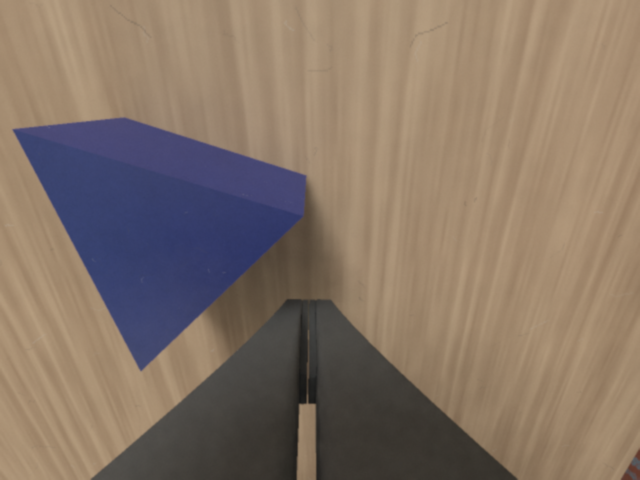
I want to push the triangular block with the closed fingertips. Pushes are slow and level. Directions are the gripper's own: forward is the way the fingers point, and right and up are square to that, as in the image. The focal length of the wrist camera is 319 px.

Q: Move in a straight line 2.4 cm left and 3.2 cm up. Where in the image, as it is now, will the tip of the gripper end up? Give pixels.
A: (225, 218)

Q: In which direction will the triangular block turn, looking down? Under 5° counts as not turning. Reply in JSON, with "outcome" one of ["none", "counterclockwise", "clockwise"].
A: {"outcome": "counterclockwise"}

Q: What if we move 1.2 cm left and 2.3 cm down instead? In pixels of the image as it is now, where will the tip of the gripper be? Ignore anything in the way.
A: (274, 364)

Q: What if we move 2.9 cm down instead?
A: (307, 377)
